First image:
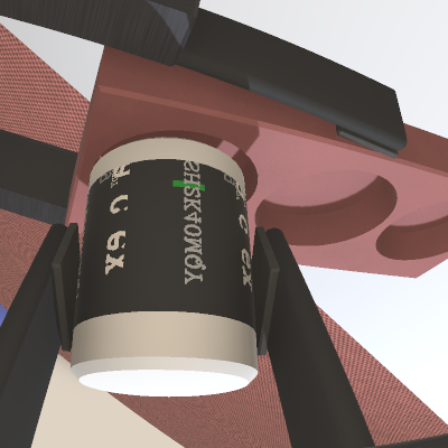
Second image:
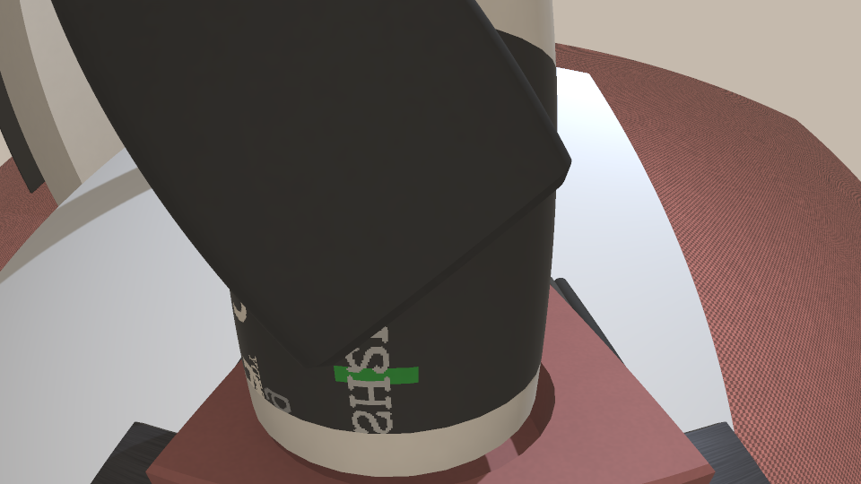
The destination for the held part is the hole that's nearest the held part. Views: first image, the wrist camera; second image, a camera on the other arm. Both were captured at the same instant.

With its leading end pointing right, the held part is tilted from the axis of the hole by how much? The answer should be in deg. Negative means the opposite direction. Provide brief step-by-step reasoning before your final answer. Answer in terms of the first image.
Leading end at (166, 180)
50 mm back along its center line: (163, 371)
If it were straight, that would be at (162, 370)
The difference has a component of 1.1 px right
At about 4.59 px/mm, that's 1.1 / 4.59 = 0.2 mm
Its tail end leans asin(0.2 / 50) = 0° that way
=> 0
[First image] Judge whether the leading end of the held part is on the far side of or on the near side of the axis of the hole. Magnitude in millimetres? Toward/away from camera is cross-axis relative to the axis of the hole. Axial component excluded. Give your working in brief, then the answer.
The first image: leading end at (166, 180), hole at (174, 184)
The second image: leading end at (393, 385), hole at (405, 378)
Let g be the gap along the axis, d the offset away from the first image's camera, and s the offset to the right in the first image
s ≈ -2.0 mm
In the first image it looks -1.1 mm out along the axis: 0.83 g + 0.56 d + 0.01 s = -1.1
In the second image it looks -1.8 mm across the axis (right is positive): 0.98 d - 0.21 s = -1.8
Solving: g = 0.2 mm, d = -2.3 mm
=> 2.3 mm to the near side
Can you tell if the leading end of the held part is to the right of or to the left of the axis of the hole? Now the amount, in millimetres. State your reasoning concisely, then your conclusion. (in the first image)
Leading end at (166, 180), hole at (174, 184)
Gap along the axis ≈ 0.3 mm
Pushed straight in, it lands at (167, 180)
Its miss has a component of 7.4 px left
Scale that way ≈ 3.74 px/mm
Offset = 7.4 / 3.74 = 2.0 mm
=> 2.0 mm left
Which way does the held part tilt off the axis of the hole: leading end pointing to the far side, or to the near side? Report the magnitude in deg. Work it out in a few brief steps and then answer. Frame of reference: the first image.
Leading end at (166, 180)
50 mm back along its center line: (163, 371)
If it were straight, that would be at (162, 370)
The difference has a component of 0.2 px to the far side
At about 0.87 px/mm, that's 0.2 / 0.87 = 0.2 mm
Its tail end leans asin(0.2 / 50) = 0° that way
=> 0°
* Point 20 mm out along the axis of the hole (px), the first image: (173, 251)
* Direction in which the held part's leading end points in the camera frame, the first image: [0.01, -0.84, 0.54]
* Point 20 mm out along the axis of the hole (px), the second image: (402, 251)
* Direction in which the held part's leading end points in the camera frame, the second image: [0.00, 0.98, 0.20]
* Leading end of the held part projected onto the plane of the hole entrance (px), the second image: (393, 387)
